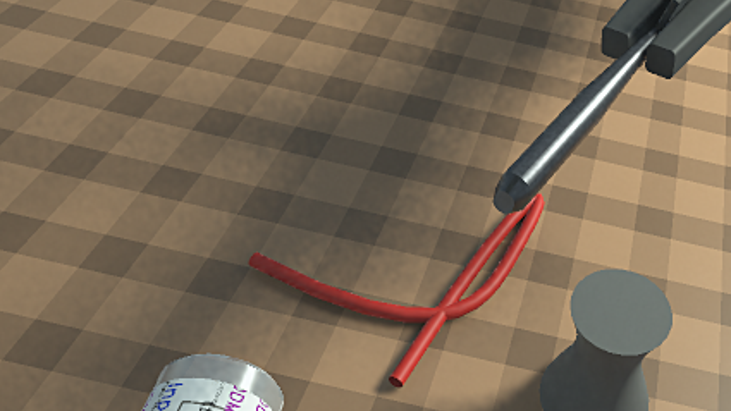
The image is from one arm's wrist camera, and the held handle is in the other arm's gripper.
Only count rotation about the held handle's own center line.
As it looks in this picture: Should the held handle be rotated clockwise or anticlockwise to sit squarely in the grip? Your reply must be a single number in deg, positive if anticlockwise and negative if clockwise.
20
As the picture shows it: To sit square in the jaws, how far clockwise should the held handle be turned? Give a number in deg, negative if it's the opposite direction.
-20
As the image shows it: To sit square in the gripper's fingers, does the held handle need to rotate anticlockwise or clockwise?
anticlockwise
